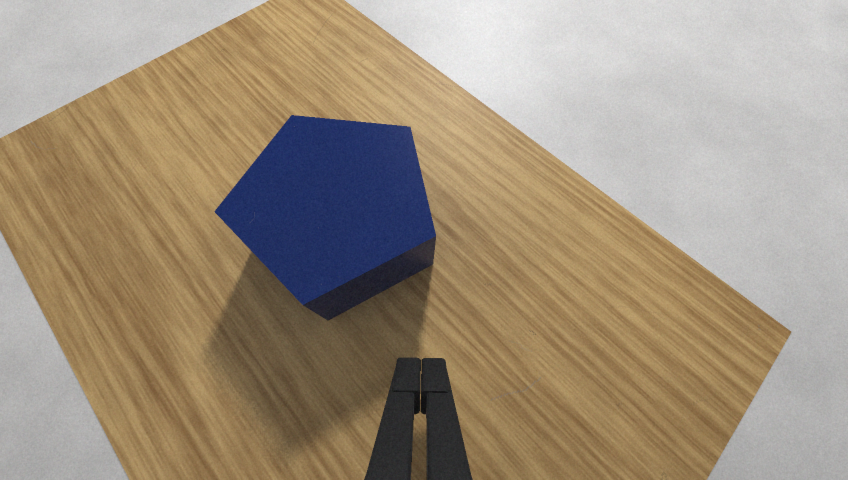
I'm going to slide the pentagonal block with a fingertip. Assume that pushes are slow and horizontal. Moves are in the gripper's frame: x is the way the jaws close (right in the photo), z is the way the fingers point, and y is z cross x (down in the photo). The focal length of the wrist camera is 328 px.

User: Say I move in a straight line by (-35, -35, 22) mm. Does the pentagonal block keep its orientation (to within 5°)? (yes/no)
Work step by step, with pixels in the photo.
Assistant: The push goes from (421, 368) to (337, 257).
In the photo, it goes mostly up.
The center of mass is at (341, 211).
The push's line passes left of the center of mass.
Pushing up, left of the center of mass, turns it clockwise.
Answer: no
